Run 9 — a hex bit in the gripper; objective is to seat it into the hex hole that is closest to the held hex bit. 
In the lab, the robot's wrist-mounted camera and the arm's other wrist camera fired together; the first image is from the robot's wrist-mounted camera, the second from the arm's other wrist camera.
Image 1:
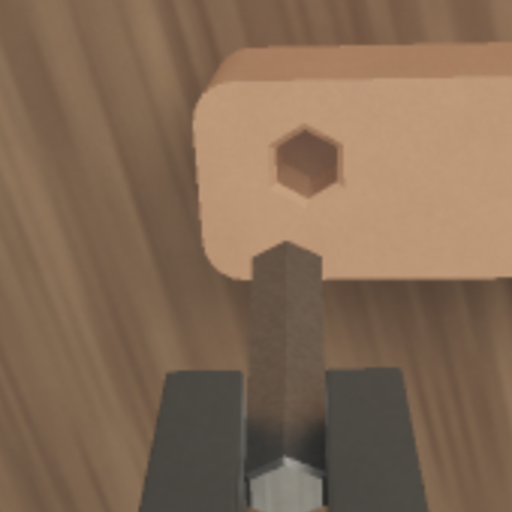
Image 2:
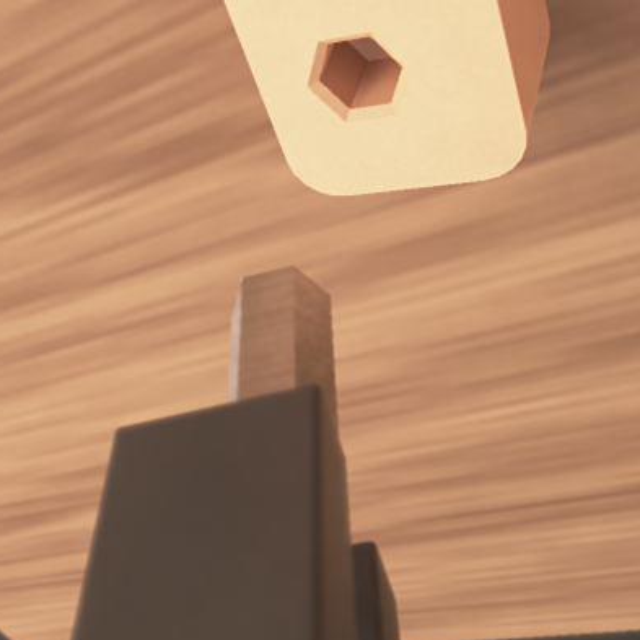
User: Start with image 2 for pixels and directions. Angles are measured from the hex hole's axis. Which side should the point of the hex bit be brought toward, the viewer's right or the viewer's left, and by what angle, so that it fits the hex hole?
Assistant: The viewer's right, 12°

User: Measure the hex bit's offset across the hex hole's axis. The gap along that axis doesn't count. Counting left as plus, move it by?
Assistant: 0.9 mm

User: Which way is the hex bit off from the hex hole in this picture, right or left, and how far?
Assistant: Right, 0.9 mm

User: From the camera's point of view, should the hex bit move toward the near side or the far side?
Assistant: Toward the far side.

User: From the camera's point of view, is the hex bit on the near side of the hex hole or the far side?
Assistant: The near side.

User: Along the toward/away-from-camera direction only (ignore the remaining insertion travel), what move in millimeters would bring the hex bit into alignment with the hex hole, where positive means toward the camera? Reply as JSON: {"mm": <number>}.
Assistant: {"mm": -1.3}

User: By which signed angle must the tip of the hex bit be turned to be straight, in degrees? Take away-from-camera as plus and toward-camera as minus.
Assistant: -13°

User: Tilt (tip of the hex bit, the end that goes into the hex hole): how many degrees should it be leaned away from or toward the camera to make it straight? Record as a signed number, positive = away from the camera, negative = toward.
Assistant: -13°

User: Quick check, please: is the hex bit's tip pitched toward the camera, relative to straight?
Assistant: No
